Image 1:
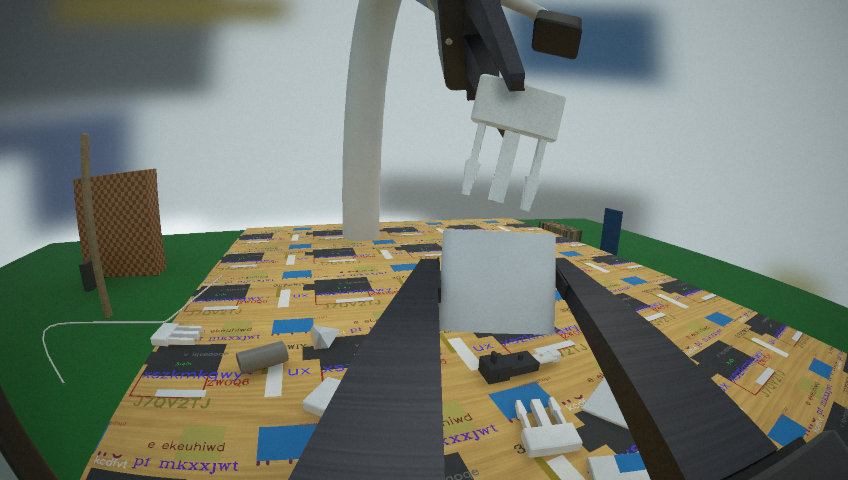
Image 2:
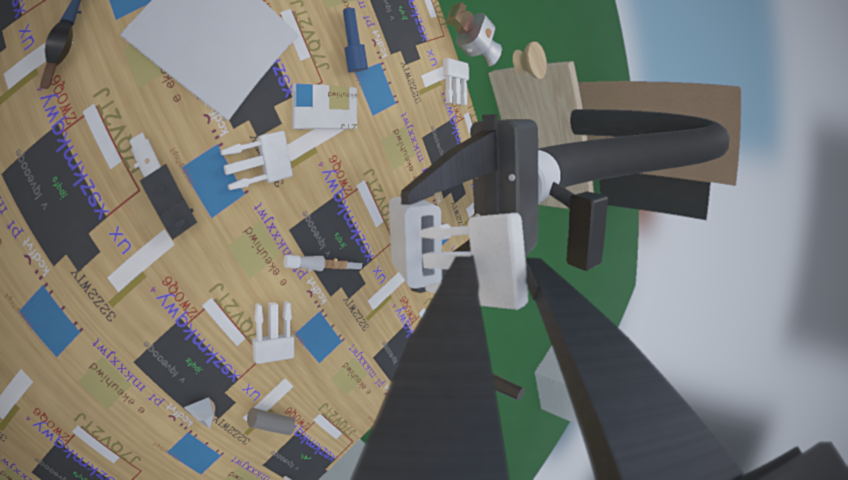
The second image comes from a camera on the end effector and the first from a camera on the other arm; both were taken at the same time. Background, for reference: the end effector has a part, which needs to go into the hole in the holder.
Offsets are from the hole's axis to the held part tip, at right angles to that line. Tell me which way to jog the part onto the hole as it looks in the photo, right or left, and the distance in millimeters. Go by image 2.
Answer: Right, 5.7 millimeters
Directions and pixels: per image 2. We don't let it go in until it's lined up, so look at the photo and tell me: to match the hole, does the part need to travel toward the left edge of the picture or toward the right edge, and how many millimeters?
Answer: Toward the right edge, 5.7 mm
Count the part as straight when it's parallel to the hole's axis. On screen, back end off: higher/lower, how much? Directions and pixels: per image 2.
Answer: Higher, 12°
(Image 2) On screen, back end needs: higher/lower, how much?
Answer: Lower, 12°
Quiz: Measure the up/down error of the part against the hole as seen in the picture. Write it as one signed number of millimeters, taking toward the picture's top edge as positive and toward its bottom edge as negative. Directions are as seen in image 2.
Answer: -1.7 mm
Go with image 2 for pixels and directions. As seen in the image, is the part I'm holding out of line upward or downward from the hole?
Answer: downward
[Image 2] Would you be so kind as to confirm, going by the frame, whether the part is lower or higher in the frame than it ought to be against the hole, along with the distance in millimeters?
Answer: Lower, 1.7 mm
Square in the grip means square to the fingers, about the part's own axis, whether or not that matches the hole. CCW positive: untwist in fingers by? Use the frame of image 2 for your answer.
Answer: -12°
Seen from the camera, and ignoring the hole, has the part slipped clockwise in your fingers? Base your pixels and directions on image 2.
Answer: No
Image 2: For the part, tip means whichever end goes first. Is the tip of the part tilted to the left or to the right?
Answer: The tip is tilted to the left.
